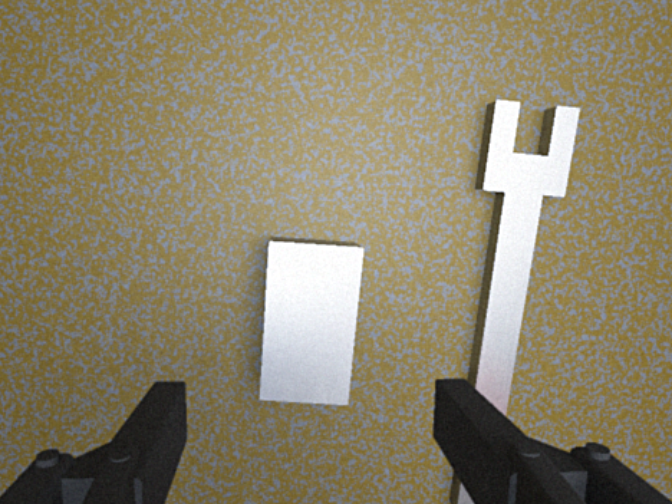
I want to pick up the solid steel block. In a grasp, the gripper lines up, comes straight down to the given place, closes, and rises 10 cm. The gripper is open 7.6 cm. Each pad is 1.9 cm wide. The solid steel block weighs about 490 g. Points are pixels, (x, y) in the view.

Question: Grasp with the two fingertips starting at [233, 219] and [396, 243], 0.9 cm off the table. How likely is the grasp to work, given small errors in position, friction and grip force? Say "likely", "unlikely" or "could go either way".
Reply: could go either way
